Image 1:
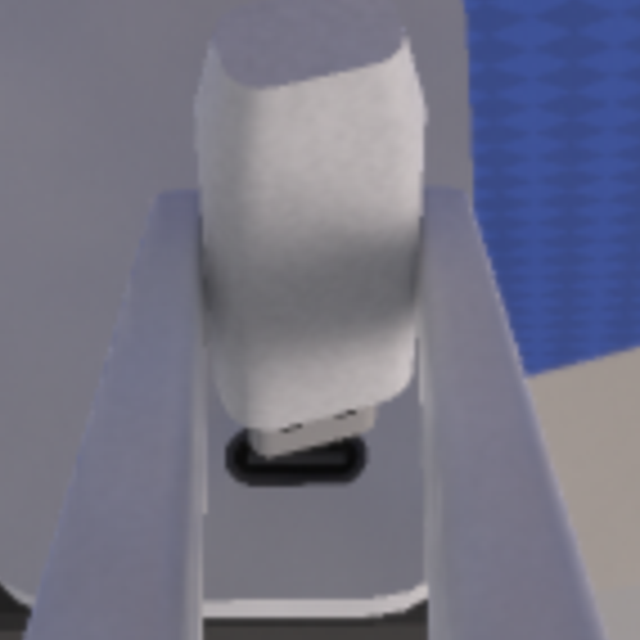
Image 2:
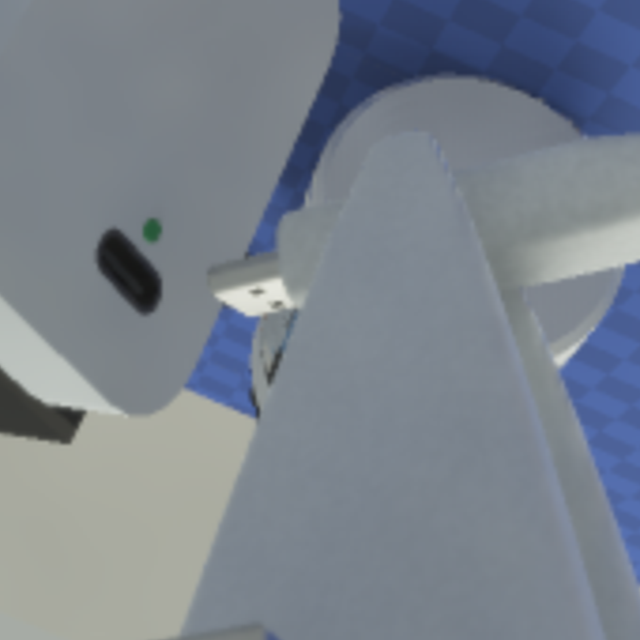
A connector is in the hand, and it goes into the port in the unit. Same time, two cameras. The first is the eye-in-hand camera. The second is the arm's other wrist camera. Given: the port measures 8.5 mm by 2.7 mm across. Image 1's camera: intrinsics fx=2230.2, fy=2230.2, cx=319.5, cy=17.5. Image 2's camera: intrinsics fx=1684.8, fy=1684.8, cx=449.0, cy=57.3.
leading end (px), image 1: (313, 430)
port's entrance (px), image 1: (295, 456)
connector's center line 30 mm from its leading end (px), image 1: (310, 136)
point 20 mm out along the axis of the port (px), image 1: (291, 389)
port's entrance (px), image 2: (129, 272)
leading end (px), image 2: (228, 292)
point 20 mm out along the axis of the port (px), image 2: (334, 292)
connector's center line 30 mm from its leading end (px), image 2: (584, 207)
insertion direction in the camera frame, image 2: [-0.88, -0.02, 0.47]
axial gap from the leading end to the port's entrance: 0.95 cm
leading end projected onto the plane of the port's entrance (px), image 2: (136, 283)
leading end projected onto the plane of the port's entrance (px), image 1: (314, 459)

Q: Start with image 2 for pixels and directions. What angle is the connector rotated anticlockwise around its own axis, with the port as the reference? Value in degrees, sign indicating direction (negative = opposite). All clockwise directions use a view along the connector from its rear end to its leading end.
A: 16

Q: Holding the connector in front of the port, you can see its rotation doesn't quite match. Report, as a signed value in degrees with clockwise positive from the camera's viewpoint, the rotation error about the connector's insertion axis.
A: -16 degrees

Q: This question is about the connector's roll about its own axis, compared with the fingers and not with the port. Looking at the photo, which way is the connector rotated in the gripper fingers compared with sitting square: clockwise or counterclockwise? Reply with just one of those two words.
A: counterclockwise

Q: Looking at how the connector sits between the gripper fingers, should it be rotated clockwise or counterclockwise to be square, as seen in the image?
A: Clockwise

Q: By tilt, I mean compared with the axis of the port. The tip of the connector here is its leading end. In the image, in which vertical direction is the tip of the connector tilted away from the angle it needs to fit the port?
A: Down

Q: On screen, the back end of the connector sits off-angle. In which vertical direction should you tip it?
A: Down

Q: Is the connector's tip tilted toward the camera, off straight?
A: Yes.

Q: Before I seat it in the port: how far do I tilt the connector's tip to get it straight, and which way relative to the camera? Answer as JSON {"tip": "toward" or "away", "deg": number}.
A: {"tip": "away", "deg": 10}

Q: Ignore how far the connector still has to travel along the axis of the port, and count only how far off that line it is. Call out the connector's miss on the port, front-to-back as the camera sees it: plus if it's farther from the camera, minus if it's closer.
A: +1.0 mm

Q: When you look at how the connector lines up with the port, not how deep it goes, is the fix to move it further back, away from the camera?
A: No
